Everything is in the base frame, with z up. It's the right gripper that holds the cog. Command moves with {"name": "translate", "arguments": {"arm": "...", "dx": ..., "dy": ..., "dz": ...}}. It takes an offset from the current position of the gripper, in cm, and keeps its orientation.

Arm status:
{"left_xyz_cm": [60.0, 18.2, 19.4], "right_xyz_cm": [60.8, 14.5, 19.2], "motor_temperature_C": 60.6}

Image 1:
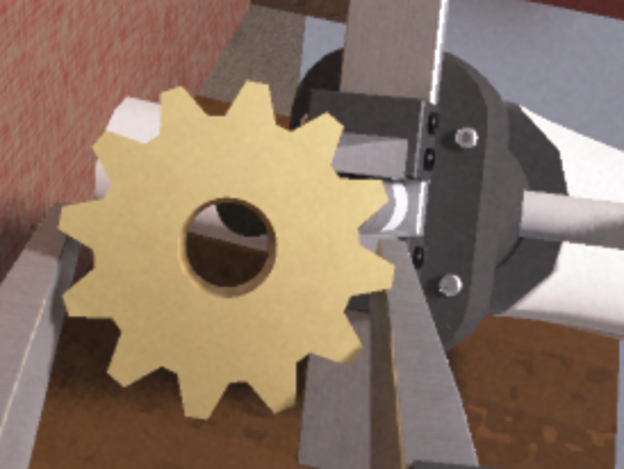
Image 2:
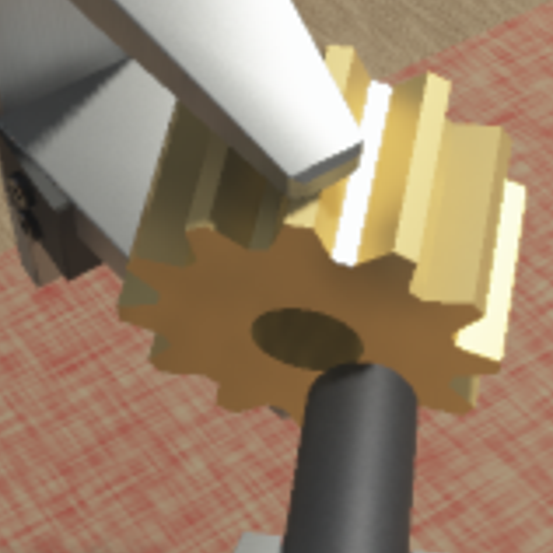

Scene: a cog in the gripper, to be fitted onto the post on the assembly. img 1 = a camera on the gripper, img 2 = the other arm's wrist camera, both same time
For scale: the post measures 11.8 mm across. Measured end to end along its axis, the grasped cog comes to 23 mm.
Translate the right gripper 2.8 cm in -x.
{"name": "translate", "arguments": {"arm": "right", "dx": -2.8, "dy": 0.0, "dz": 0.0}}

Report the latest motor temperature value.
60.6 C
